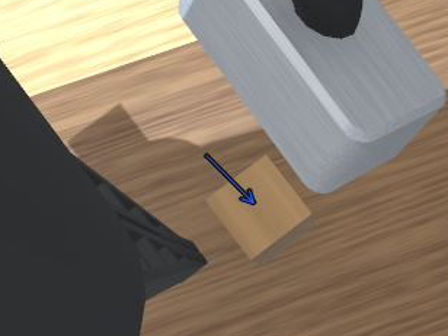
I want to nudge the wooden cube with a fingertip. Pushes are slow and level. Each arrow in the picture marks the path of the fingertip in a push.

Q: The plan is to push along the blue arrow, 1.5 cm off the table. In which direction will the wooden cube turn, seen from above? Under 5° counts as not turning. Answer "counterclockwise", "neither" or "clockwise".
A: neither
